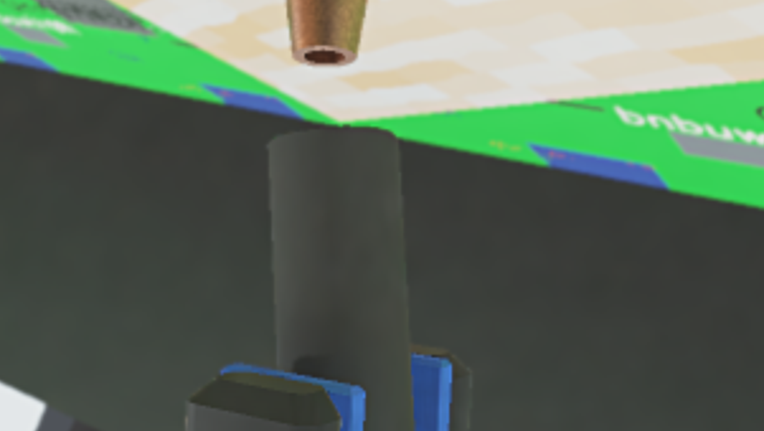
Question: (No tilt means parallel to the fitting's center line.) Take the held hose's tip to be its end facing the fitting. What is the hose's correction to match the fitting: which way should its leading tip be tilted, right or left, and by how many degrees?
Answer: Right, 5 degrees
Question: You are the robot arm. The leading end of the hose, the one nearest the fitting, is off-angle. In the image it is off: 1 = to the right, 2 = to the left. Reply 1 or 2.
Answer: 2
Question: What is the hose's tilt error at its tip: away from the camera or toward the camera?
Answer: The tip is off by 3° toward the camera.
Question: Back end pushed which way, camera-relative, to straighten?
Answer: Toward the camera.
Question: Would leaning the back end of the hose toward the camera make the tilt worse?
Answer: No
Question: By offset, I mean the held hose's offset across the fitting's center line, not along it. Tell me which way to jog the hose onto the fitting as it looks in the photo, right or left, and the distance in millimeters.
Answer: Left, 1.1 millimeters
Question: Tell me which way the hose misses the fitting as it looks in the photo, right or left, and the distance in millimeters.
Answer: Right, 1.1 millimeters
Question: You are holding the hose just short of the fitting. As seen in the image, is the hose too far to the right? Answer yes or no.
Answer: Yes
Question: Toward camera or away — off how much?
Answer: 2.6 mm away from the camera.
